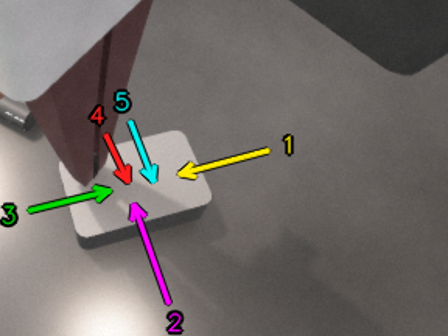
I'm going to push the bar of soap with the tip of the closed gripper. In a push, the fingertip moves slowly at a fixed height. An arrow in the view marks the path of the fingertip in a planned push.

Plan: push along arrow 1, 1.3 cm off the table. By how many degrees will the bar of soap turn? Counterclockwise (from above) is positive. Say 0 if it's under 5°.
0
